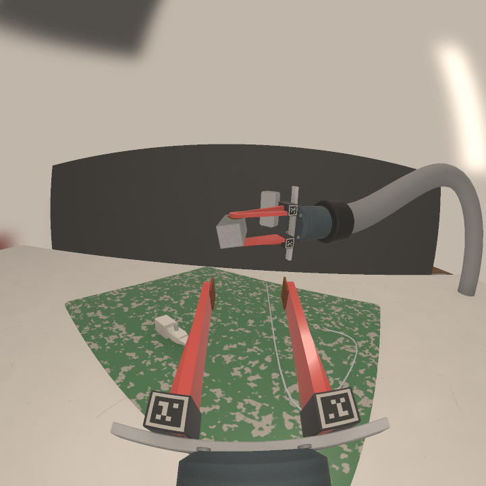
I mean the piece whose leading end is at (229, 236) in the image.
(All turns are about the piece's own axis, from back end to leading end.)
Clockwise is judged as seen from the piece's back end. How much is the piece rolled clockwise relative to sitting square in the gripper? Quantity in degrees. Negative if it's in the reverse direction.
11
